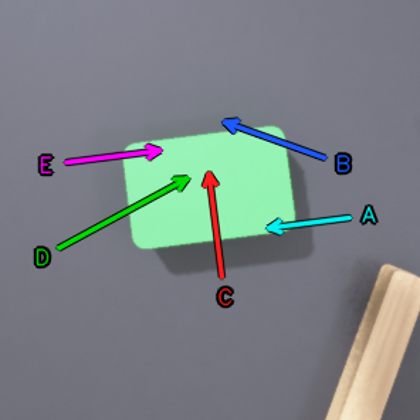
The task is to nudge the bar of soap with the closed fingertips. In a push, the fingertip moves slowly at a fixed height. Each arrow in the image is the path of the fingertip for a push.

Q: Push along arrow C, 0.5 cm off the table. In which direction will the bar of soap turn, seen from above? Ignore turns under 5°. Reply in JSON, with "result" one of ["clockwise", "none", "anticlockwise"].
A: {"result": "none"}
